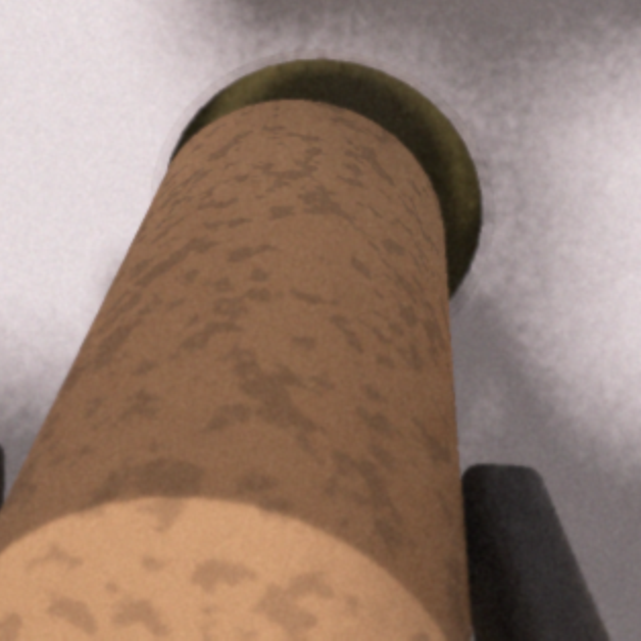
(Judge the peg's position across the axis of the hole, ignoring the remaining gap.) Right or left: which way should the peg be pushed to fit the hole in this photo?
It should be pushed to the right.
